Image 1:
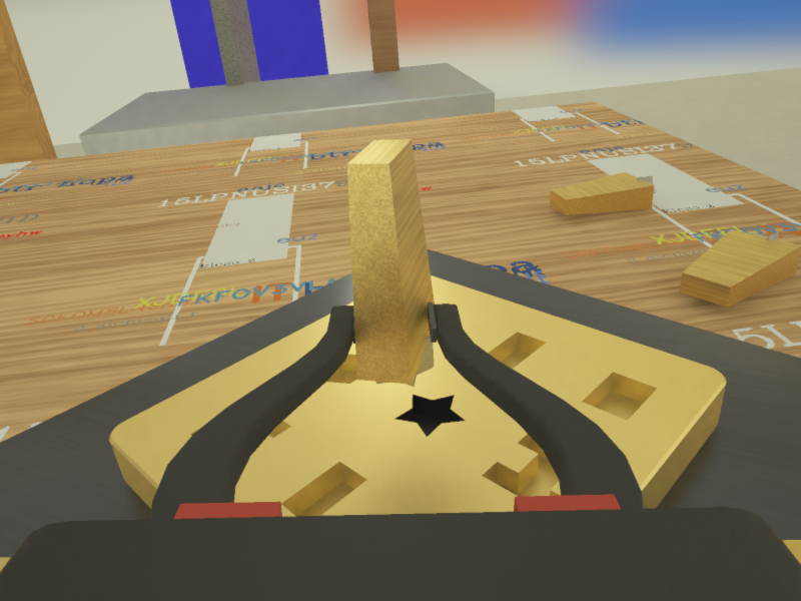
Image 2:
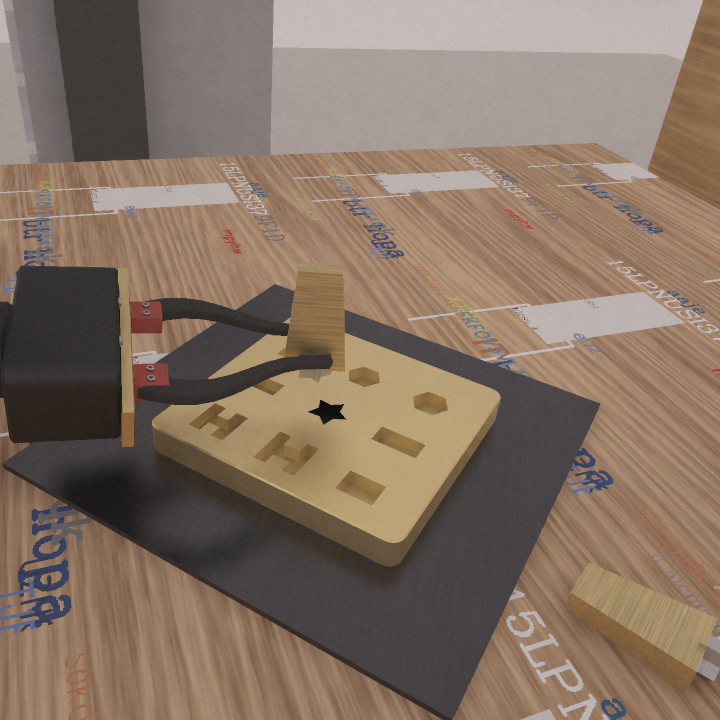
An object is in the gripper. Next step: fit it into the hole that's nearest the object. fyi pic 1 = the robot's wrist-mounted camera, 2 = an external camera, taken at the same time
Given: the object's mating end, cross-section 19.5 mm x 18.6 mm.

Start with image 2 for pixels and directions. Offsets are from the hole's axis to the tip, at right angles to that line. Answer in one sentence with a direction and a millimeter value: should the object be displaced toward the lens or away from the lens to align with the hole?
It should be displaced 6 mm toward the lens.

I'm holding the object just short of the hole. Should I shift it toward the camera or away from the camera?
I should shift it toward the camera.

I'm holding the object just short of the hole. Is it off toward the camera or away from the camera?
It's off away from the camera.

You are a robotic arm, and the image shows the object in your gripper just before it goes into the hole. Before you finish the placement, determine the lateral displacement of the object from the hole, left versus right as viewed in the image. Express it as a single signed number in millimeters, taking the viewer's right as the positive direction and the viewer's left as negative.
-11 mm

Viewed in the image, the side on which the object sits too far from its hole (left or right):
Left

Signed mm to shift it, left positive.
-11 mm
